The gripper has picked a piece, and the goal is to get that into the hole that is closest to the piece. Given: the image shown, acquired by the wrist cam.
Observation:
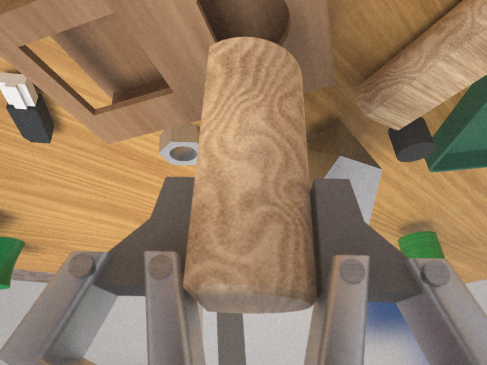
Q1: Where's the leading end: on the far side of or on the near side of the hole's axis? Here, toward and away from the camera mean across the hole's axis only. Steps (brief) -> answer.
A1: Leading end at [246, 80], hole at [240, 28]
Gap along the axis ≈ 24.4 mm
Pushed straight in, it lands at [240, 26]
Its miss has a component of 2.8 px to the near side
Scale that way ≈ 2.65 px/mm
Offset = 2.8 / 2.65 = 1.1 mm
Answer: Near side

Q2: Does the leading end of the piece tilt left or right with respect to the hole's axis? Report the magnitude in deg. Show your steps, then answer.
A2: Leading end at [246, 80]
50 mm back along its center line: [240, 245]
If it were straight, that would be at [263, 244]
The difference has a component of 23.5 px left
At about 4.45 px/mm, that's 23.5 / 4.45 = 5.3 mm
Its rear end leans asin(5.3 / 50) = 6° that way, so its leading end points right
Answer: 6° right

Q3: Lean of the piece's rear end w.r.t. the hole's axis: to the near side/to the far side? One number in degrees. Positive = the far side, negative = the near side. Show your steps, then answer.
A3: Leading end at [246, 80]
50 mm back along its center line: [240, 245]
If it were straight, that would be at [263, 244]
The difference has a component of 0.3 px to the far side
At about 1.36 px/mm, that's 0.3 / 1.36 = 0.2 mm
Its rear end leans asin(0.2 / 50) = 0° that way
Answer: 0

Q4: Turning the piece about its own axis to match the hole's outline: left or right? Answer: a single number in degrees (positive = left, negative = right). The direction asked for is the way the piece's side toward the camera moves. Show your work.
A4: Across its leading end, its midline runs from [207, 80] to [285, 80]
Matched to the hole, that would run from [209, 87] to [284, 72]
So it's rolled about 15° right
Answer: 15
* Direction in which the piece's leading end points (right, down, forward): [0.03, -0.89, 0.46]
